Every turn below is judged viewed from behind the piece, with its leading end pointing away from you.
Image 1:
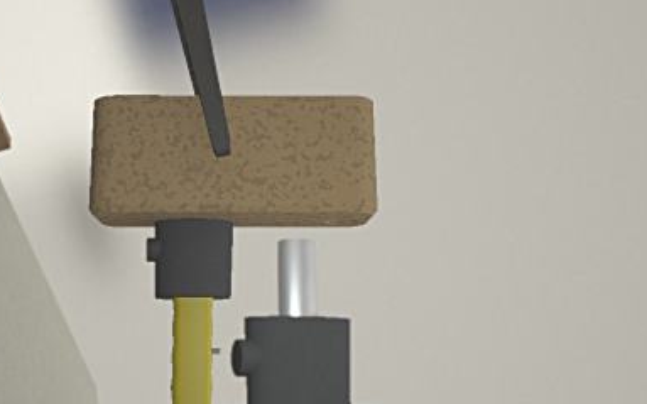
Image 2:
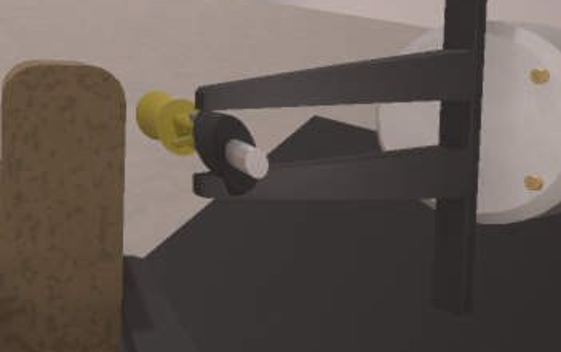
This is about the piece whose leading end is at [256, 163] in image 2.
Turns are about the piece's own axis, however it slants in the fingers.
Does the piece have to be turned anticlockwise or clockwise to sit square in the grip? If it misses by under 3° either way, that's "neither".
Anticlockwise
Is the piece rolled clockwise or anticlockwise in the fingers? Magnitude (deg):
Clockwise, 19°
